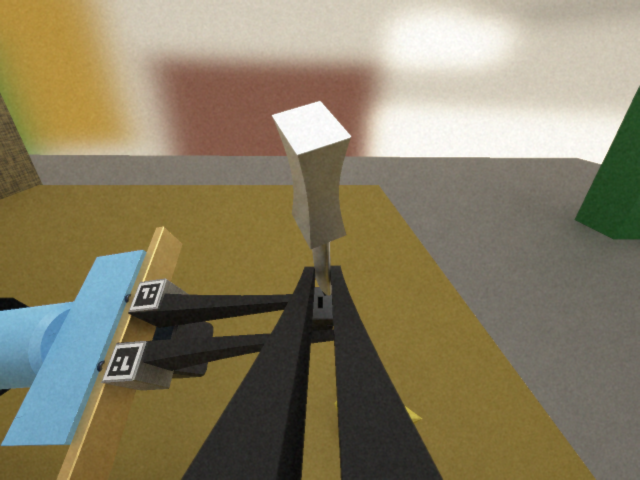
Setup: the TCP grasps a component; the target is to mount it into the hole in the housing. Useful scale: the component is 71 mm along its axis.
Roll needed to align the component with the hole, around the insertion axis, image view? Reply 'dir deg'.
cw 23
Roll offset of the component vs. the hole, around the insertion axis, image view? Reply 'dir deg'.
ccw 23
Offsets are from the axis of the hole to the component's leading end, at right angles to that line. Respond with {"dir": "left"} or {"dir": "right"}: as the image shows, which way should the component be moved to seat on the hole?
{"dir": "left"}
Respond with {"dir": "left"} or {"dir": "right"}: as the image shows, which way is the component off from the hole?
{"dir": "right"}
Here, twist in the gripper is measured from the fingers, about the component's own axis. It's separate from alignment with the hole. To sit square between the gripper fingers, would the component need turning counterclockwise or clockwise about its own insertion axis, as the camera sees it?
Clockwise
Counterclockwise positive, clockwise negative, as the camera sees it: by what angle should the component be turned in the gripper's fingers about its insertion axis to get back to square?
-23°
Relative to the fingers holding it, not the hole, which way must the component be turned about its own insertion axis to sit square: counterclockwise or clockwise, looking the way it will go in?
Clockwise
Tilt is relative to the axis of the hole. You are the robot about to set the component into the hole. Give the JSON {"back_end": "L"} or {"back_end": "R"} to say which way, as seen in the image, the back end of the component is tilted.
{"back_end": "L"}
